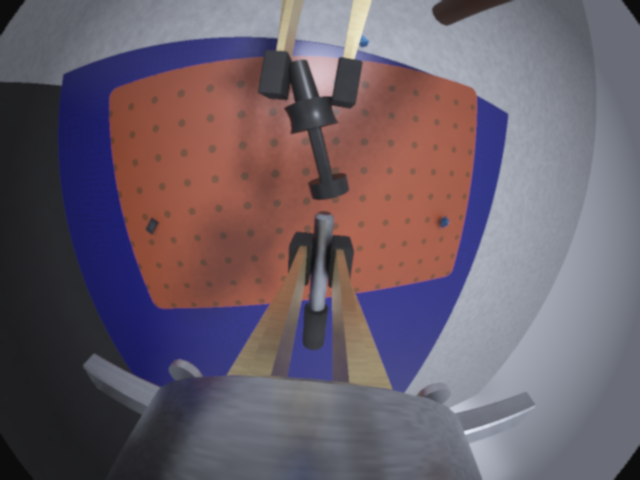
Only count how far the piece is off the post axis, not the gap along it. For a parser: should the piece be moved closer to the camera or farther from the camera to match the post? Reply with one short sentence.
It should be moved closer to the camera.
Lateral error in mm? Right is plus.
2.1 mm
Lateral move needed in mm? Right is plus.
-2.1 mm
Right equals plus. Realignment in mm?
-2.1 mm
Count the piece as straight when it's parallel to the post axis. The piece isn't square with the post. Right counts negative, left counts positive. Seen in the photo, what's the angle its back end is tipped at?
18°
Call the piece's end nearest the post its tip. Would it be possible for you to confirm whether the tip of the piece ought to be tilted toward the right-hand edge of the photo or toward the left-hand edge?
It ought to be tilted toward the left-hand edge.
